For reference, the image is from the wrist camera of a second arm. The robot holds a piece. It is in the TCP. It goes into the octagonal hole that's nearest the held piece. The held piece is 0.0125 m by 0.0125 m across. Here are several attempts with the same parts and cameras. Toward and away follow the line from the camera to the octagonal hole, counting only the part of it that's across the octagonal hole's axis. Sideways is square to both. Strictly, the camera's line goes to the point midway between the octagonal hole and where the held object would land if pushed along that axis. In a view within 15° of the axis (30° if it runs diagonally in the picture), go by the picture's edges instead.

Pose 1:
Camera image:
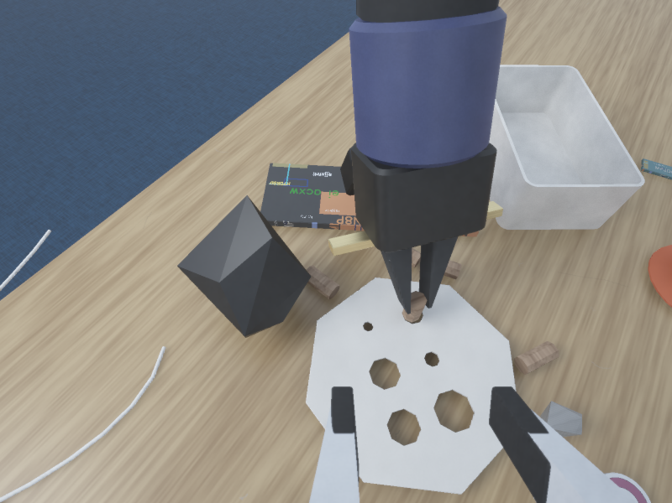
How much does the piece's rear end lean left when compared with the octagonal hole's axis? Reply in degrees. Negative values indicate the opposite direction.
+1
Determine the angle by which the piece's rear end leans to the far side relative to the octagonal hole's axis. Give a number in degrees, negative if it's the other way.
-6
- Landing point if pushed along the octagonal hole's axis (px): x=410, y=314
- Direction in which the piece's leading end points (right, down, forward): [0.04, 0.46, 0.89]

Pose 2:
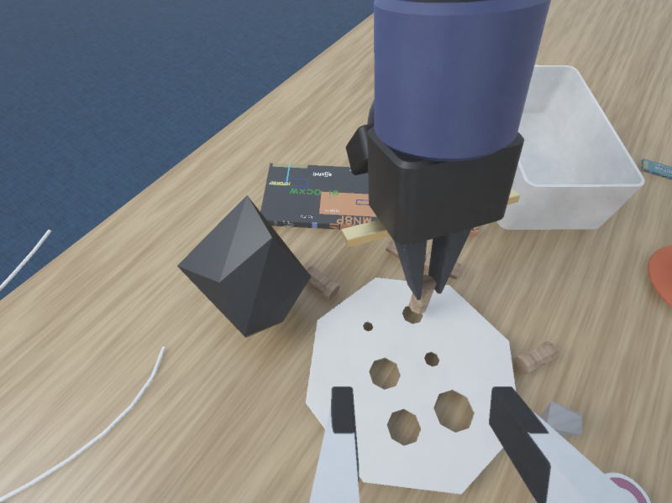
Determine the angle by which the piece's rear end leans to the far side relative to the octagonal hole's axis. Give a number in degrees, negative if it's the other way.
+9
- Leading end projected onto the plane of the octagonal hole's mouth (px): x=415, y=311
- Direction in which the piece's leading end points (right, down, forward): [-0.04, 0.67, 0.74]

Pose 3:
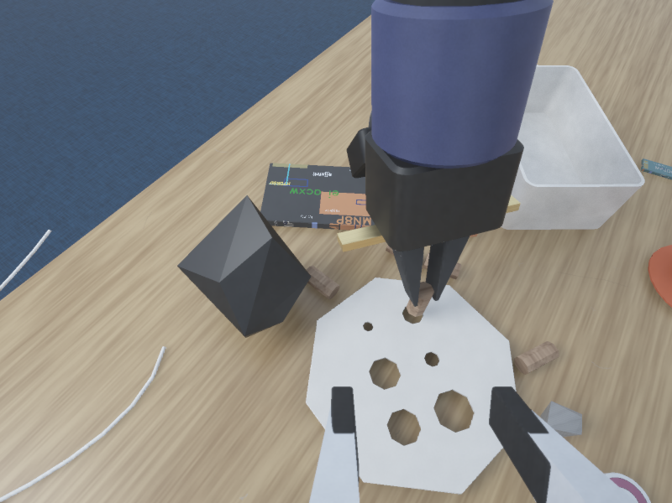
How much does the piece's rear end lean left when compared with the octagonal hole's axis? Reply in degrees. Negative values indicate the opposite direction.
0
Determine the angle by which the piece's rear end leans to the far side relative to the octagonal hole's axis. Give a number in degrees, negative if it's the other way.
0
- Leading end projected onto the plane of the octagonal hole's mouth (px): x=412, y=314
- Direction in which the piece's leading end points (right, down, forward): [-0.02, 0.54, 0.84]

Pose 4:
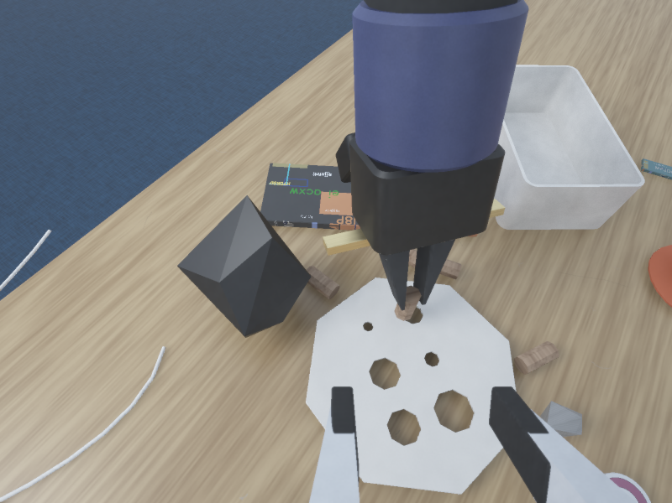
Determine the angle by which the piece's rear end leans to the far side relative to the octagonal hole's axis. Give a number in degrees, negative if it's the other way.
+1
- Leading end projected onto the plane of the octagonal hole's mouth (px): x=401, y=316
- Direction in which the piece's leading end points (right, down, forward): [-0.03, 0.55, 0.84]

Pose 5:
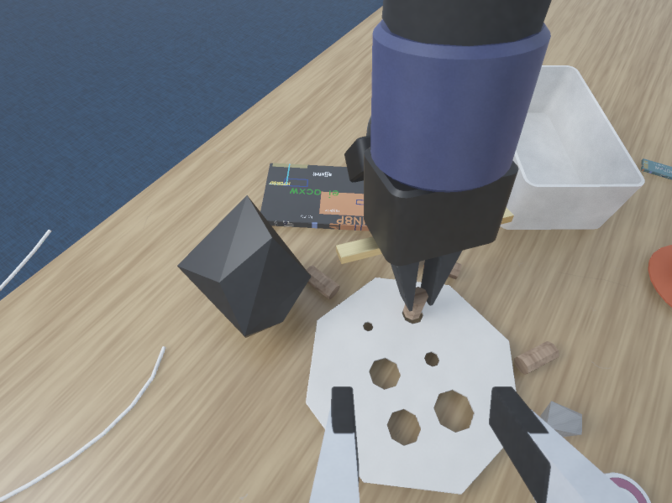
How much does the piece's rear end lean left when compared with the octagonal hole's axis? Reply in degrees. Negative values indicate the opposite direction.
+1
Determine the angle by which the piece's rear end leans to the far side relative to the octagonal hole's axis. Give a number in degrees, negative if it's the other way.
-2
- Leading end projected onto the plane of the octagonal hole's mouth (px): x=411, y=311
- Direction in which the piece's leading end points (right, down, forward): [0.02, 0.52, 0.86]
